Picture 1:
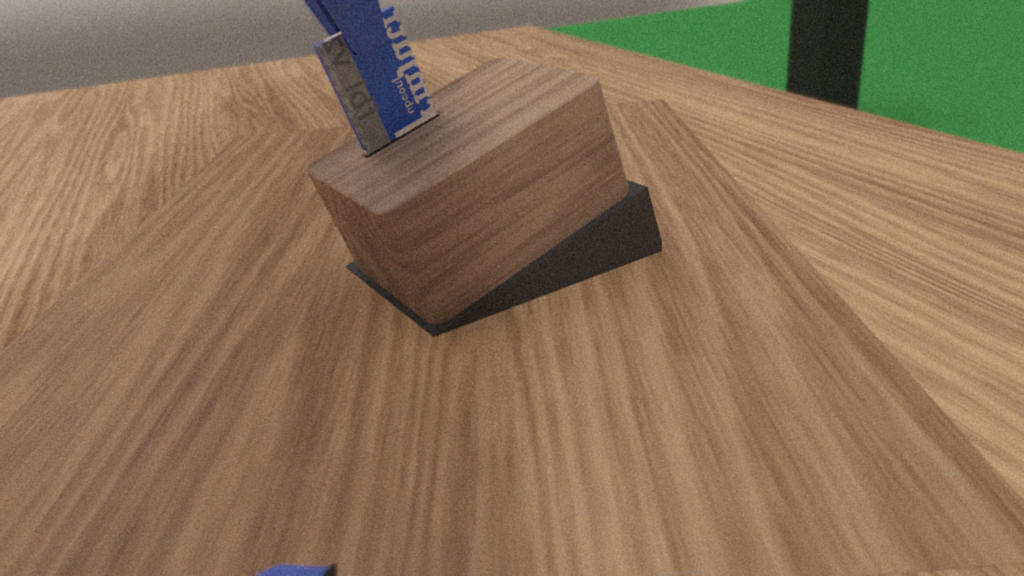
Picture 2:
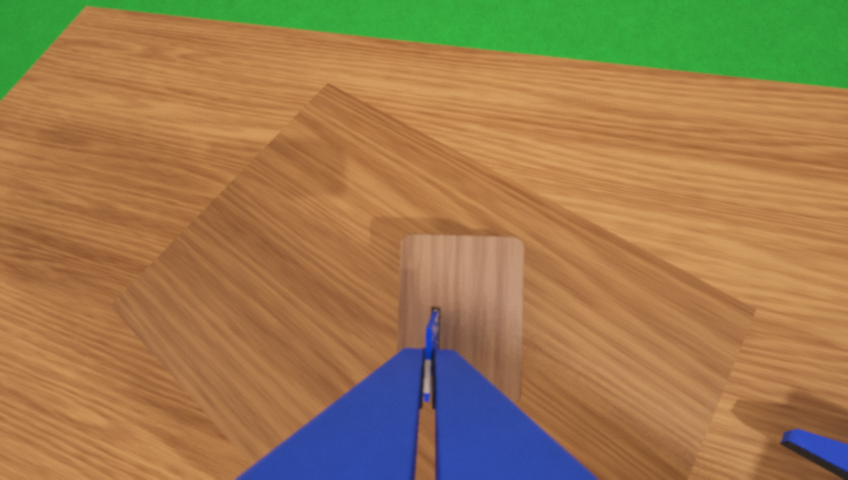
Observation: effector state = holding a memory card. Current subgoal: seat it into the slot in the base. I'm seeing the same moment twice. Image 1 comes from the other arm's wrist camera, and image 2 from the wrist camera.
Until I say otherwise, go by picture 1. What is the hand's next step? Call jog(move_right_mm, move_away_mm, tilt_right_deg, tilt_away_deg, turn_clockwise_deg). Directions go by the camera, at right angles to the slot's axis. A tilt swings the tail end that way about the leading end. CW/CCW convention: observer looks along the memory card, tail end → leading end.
jog(0.3, 0.3, 0, 0, 0)
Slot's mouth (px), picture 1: (403, 133)
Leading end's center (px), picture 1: (401, 134)
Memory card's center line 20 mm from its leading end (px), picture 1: (372, 68)
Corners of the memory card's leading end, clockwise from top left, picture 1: (364, 154), (434, 113), (438, 114), (367, 155)
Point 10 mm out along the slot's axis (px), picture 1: (388, 101)
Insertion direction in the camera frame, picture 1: [0.31, 0.78, 0.55]
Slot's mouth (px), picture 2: (434, 336)
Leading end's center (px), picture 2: (435, 337)
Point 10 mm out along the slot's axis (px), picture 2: (432, 343)
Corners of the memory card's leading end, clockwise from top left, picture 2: (433, 309), (438, 310), (436, 365), (431, 365)
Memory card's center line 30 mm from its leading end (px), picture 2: (428, 362)
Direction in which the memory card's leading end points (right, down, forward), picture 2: [0.12, 0.05, 0.99]
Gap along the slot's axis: 0.2 mm
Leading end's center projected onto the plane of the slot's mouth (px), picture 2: (435, 337)
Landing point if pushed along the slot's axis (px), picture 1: (402, 134)
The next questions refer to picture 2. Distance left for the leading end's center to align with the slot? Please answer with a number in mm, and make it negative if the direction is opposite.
0.3
